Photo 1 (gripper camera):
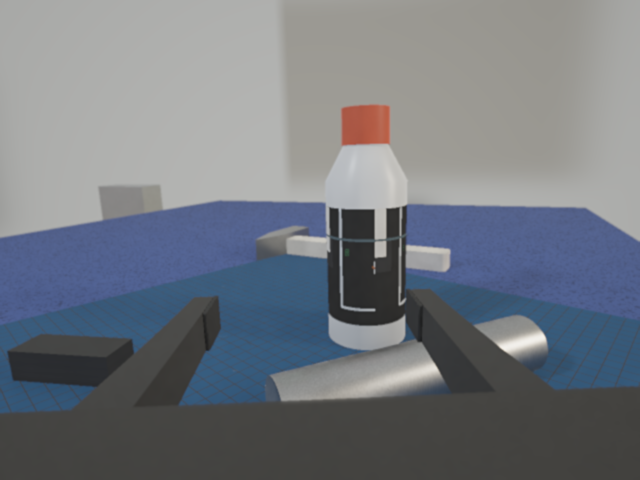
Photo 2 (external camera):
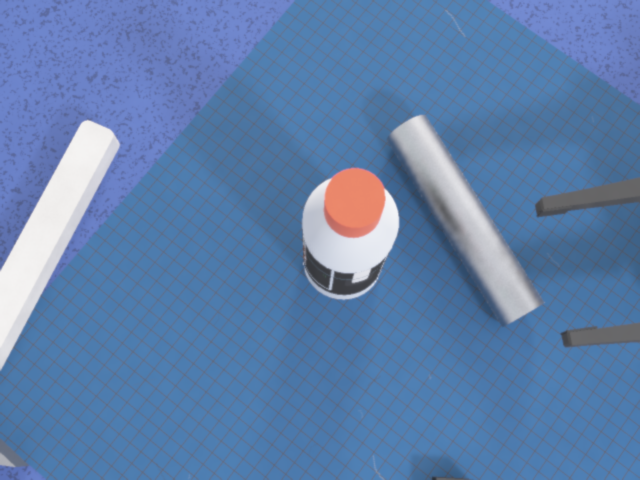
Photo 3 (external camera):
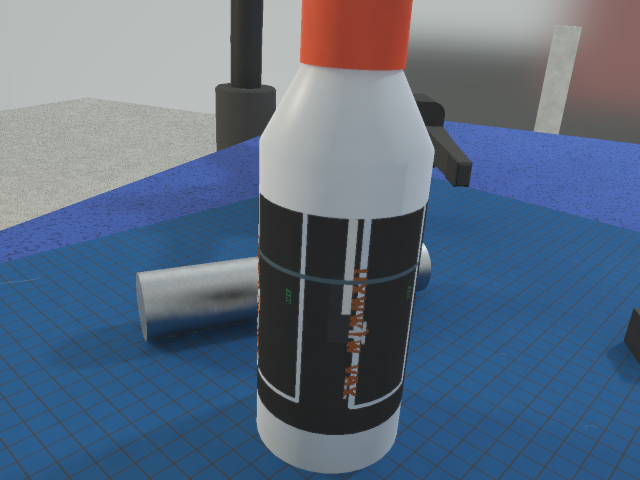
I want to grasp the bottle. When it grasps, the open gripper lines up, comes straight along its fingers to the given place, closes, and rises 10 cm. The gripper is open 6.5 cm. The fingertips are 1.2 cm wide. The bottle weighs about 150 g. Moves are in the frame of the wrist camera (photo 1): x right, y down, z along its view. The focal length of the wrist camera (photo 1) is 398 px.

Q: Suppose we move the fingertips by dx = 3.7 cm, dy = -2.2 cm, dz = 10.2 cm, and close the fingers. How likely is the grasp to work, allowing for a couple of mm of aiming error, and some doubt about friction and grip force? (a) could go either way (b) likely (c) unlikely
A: b
